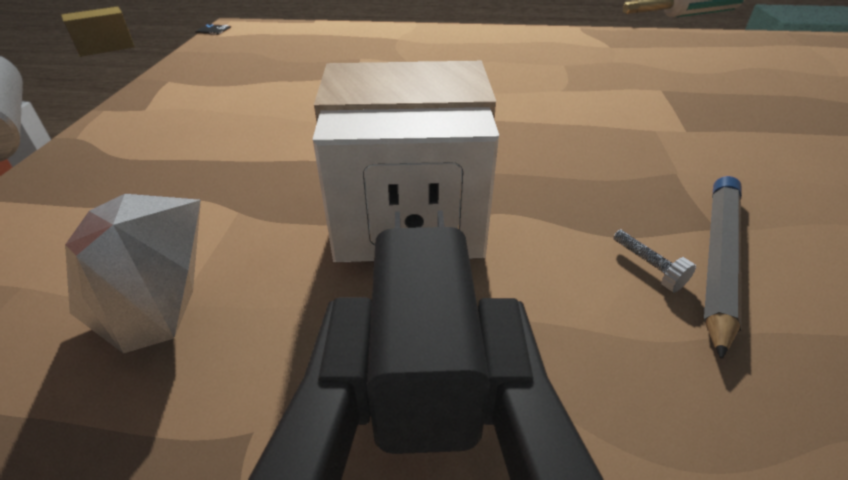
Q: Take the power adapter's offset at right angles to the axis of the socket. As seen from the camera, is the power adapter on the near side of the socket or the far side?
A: far
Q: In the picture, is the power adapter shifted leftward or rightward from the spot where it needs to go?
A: It's shifted rightward.
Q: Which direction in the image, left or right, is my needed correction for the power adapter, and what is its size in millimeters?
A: Left, 1.2 mm
